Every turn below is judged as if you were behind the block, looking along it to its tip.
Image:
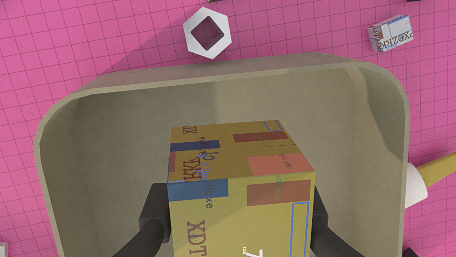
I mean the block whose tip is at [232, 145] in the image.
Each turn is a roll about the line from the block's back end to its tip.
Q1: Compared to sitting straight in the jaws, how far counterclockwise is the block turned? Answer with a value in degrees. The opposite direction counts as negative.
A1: -7
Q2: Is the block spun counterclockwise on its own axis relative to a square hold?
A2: no
